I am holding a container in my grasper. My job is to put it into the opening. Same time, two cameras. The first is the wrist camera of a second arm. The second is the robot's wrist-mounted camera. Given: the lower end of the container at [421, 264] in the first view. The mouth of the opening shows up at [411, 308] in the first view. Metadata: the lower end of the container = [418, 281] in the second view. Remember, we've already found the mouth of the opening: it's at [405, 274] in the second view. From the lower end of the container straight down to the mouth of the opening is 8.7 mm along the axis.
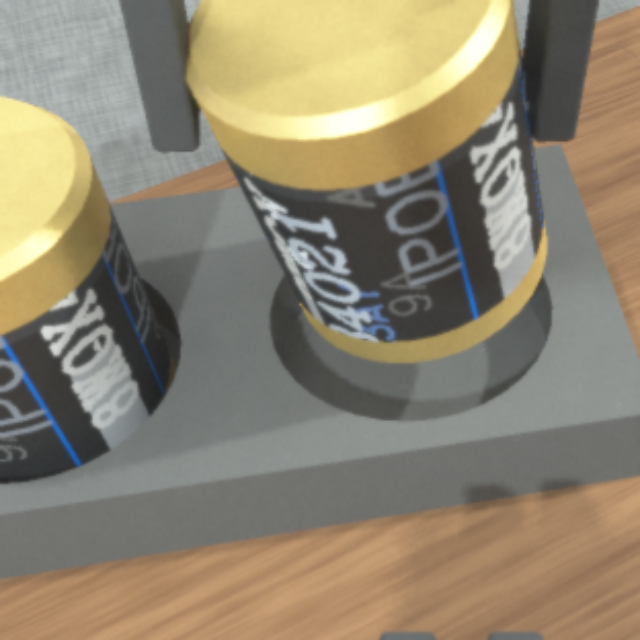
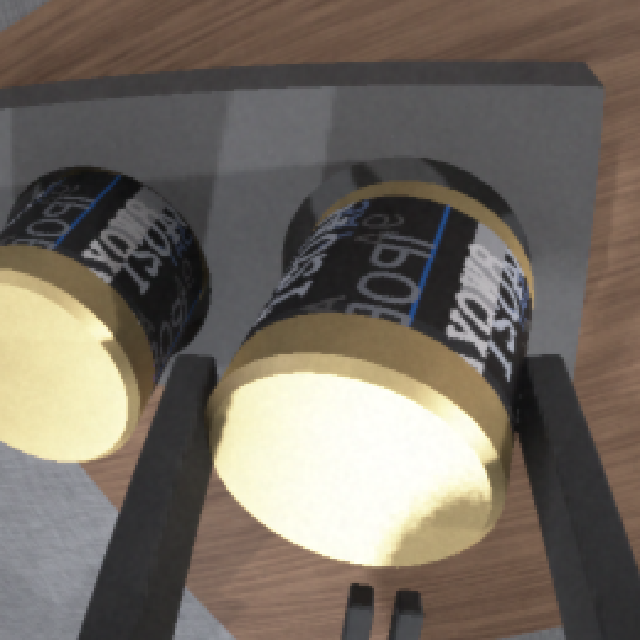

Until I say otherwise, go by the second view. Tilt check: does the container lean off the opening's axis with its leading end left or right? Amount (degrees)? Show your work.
Leading end at [418, 281]
50 mm back along its center line: [358, 447]
If it were straight, that would be at [408, 438]
The difference has a component of 50.3 px left
At about 6.05 px/mm, that's 50.3 / 6.05 = 8.3 mm
Its tail end leans asin(8.3 / 50) = 10° that way, so its leading end points right
Final answer: 10 degrees right
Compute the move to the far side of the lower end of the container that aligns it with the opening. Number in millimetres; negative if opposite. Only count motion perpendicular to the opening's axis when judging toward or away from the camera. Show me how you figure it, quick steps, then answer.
The second view: leading end at [418, 281], opening at [405, 274]
The first view: leading end at [421, 264], opening at [411, 308]
Let g be the gap along the axis, d the offset away from the second view's camera, and s the offset to the right in the second view
s ≈ 2.9 mm
In the second view it looks 1.2 mm out along the axis: 0.51 g + 0.86 d - 0.01 s = 1.2
In the first view it looks 8.6 mm out along the axis: 0.7 g - 0.72 d + 0.01 s = 8.6
Solving: g = 8.5 mm, d = -3.6 mm
Final answer: 3.6
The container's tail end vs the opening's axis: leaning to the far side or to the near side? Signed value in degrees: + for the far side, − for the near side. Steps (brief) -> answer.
If it were straight, the container would be seen about 31° from end-on
It's seen about 36° from end-on
Its tail end leans 36 - 31 = 5° to the far side, so its leading end points to the near side
Final answer: 5
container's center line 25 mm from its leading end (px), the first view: [392, 170]
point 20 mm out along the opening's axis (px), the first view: [404, 234]
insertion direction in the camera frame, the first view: [0.02, 0.53, 0.85]
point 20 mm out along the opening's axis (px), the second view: [401, 322]
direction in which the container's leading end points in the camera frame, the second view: [0.25, -0.55, 0.80]
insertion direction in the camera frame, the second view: [0.09, -0.50, 0.86]
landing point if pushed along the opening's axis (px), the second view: [419, 261]
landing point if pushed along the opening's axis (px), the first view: [423, 295]
